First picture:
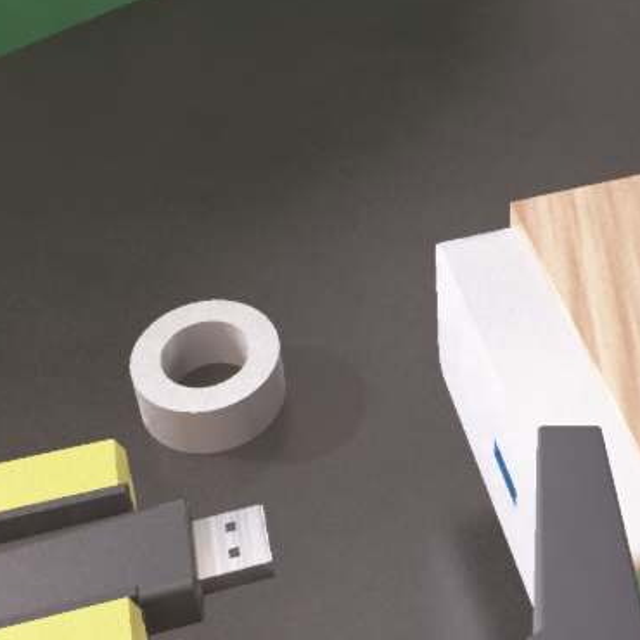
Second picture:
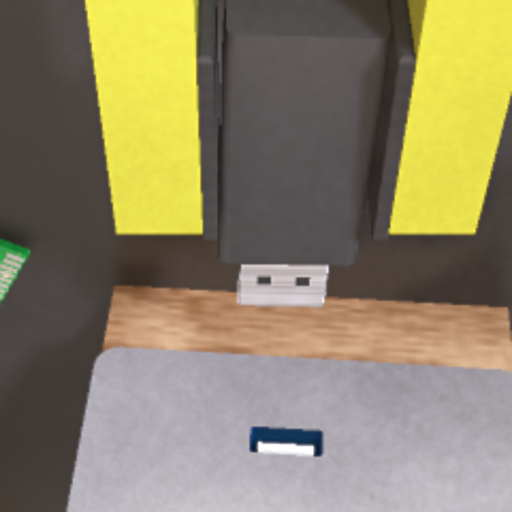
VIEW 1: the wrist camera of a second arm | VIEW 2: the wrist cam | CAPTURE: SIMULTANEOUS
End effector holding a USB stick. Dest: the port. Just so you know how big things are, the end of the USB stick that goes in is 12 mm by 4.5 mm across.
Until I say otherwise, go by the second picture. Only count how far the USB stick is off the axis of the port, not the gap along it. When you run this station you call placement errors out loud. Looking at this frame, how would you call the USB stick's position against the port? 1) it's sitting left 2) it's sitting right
1

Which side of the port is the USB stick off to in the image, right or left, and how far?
Left, 2.2 mm

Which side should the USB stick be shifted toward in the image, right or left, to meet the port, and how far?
Right, 2.2 mm

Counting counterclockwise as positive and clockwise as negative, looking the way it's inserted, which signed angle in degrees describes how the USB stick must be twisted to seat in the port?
-4°

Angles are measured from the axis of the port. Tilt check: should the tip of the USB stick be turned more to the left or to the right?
right

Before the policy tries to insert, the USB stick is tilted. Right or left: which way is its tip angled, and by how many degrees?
Left, 2 degrees

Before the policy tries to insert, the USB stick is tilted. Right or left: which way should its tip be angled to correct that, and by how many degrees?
Right, 2 degrees

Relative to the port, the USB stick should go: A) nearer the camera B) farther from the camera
B
